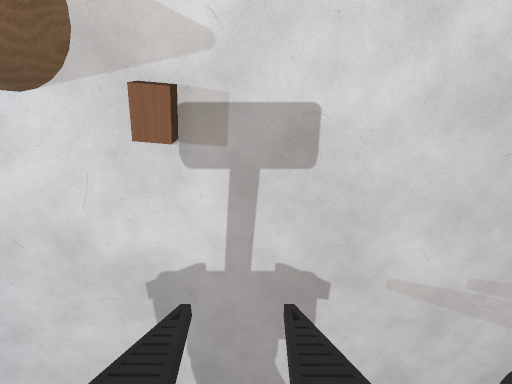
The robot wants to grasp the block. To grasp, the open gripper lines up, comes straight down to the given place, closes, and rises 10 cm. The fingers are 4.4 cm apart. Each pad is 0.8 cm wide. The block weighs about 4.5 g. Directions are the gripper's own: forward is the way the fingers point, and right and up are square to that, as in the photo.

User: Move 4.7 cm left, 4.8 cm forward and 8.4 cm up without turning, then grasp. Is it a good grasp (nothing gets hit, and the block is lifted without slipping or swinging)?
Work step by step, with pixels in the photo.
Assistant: Open fingertips: [104, 112] and [189, 112]
Their height above the table: 0.7 cm
Way in: clear.
The fingers overlap it by 0.7 cm from their tips.
Width at the pads: 2.0 cm
Once gripped, the pads press on it head-on.
Weight: about 4.5 g
Center of mass: [154, 112], 0.0 cm horizontally from the middle of where it's gripped
The pads can hold that.
Answer: Yes
